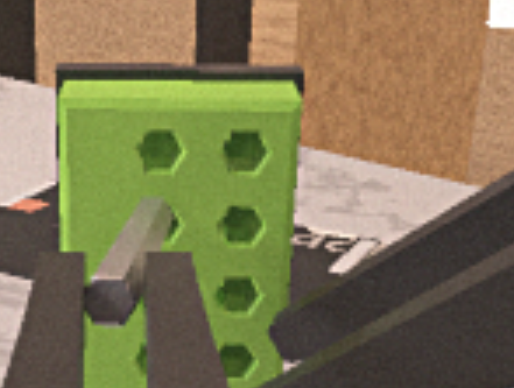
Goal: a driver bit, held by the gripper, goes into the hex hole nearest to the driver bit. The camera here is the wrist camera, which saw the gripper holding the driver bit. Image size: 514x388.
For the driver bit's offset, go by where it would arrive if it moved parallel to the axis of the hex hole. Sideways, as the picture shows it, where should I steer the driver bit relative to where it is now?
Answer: Further right
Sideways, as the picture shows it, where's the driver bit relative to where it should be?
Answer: Too far left
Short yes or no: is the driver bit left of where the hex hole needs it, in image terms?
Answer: Yes
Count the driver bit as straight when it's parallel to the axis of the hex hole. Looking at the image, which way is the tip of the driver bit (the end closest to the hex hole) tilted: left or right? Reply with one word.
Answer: right
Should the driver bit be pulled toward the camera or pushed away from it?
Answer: pushed
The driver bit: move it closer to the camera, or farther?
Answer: Farther
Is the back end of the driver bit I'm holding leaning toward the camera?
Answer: Yes.
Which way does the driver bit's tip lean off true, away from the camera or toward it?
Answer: Away
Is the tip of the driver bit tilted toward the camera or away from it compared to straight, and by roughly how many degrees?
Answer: Away from the camera, 9°
